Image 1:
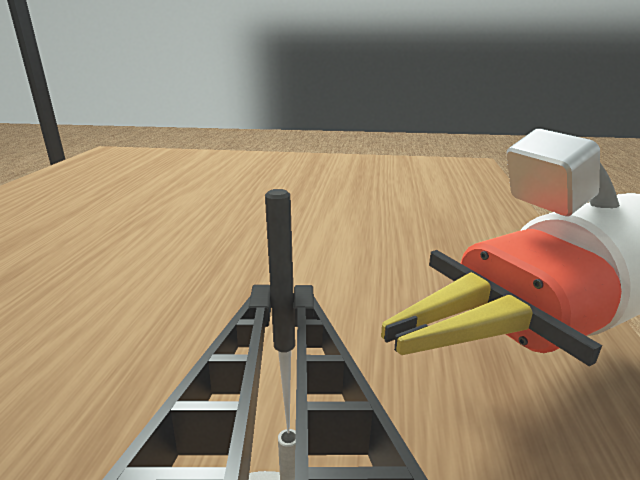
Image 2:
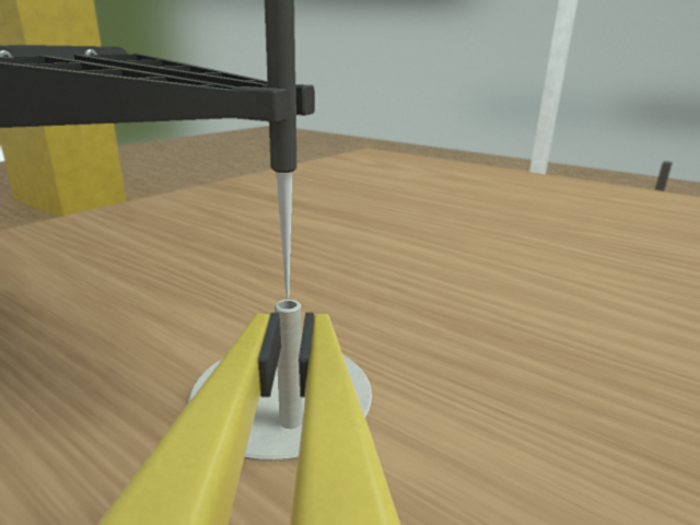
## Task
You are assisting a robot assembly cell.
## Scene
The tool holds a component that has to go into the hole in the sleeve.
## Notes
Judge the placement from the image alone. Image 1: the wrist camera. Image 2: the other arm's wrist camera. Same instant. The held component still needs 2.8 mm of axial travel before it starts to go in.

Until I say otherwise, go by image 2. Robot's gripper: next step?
It's lined up and straight, so push it straight in.
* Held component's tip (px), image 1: x=288, y=432
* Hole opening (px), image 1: x=288, y=436
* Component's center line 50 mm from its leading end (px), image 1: x=284, y=334
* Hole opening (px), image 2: x=287, y=304
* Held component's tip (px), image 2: x=287, y=297
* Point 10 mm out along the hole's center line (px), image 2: x=286, y=278
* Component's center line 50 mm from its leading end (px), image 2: x=283, y=152
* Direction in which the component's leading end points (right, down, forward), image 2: [-0.02, 0.92, 0.40]
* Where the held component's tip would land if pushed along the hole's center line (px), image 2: x=287, y=304
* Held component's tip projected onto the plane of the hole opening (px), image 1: x=288, y=437
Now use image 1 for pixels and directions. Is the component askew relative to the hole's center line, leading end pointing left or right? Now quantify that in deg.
Right, 0.2°
